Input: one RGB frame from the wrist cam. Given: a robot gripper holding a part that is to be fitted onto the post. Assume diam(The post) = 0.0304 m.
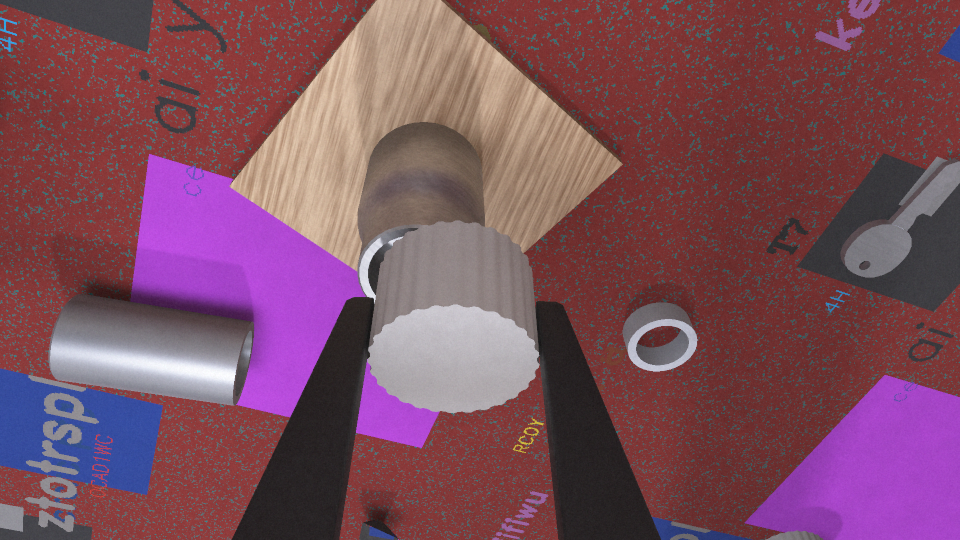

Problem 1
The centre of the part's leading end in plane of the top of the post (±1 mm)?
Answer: no

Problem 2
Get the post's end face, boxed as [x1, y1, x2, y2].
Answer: [359, 228, 474, 320]

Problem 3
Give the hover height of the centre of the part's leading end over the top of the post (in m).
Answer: 0.0093

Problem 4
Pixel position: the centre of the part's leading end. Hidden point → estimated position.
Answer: (455, 279)

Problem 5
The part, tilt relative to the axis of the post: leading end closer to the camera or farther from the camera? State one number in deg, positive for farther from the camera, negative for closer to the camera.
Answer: -9

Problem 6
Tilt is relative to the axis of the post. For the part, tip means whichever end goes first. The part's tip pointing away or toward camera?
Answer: toward

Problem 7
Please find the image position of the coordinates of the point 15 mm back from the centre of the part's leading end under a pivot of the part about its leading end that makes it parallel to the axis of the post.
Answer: (455, 318)

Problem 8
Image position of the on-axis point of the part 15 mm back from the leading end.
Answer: (454, 326)

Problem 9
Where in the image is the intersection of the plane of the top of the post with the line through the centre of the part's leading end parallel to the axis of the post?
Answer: (456, 257)

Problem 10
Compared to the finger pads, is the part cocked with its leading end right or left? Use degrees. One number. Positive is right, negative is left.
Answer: 0

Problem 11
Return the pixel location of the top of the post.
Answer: (417, 276)

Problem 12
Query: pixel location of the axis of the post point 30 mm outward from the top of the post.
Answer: (410, 356)

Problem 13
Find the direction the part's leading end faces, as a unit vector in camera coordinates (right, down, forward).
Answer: [0.00, -0.68, 0.73]

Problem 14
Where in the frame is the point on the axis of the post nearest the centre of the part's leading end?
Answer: (415, 299)

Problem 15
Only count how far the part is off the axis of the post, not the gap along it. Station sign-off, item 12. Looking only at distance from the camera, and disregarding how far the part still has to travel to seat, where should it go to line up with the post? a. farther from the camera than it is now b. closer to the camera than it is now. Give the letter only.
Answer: a

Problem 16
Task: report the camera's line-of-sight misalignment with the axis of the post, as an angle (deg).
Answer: 36
